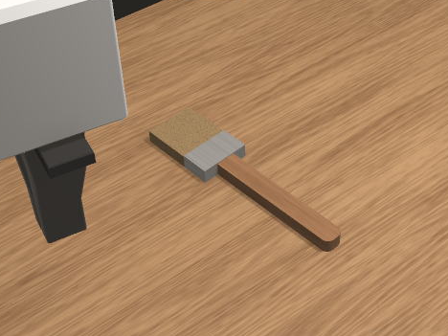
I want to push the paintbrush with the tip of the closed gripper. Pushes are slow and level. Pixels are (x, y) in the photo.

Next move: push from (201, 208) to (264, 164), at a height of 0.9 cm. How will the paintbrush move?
It slides, and turns counterclockwise by about 25° (seen from above).
